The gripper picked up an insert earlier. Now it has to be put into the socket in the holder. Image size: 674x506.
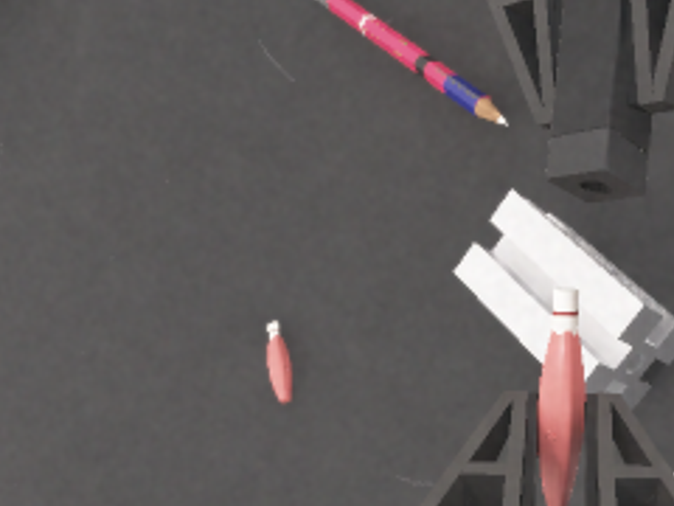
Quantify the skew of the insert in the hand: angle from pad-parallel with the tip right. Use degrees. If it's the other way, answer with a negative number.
+1
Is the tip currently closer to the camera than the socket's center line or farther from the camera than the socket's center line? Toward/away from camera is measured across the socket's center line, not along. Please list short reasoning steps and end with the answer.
Tip at (566, 289), socket at (596, 187)
Gap along the axis ≈ 13.6 mm
Pushed straight in, it lands at (574, 201)
Its miss has a component of 15.6 px farther from the camera
Scale that way ≈ 2.16 px/mm
Offset = 15.6 / 2.16 = 7.2 mm
=> Farther
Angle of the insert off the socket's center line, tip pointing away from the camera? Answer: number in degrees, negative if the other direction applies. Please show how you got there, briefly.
If it were straight, the insert would be seen about 78° from end-on
It's seen about 95° from end-on
Its back end leans 95 - 78 = 17° farther from the camera, so its tip points closer to the camera
=> -17
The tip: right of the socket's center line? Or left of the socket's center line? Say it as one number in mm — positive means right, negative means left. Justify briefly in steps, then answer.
Tip at (566, 289), socket at (596, 187)
Gap along the axis ≈ 13.6 mm
Pushed straight in, it lands at (574, 201)
Its miss has a component of 19.6 px left
Scale that way ≈ 6.75 px/mm
Offset = 19.6 / 6.75 = 2.9 mm
=> -2.9
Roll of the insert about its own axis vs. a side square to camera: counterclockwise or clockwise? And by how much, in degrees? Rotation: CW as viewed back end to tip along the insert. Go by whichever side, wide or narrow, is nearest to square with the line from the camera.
Unclear from this view: probably between 9° counterclockwise and 51° counterclockwise. I'd look again from closer, or from another side.
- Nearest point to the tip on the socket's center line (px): (587, 280)
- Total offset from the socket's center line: 7.8 mm
